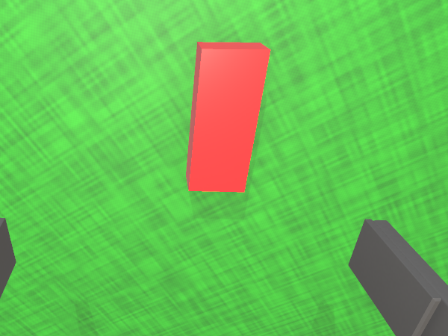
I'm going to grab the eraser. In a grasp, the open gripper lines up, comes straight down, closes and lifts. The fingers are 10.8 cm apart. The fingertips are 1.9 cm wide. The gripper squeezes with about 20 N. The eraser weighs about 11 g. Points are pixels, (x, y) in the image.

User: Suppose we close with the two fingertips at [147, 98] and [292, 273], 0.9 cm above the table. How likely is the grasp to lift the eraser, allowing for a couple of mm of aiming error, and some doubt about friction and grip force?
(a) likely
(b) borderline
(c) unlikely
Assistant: c
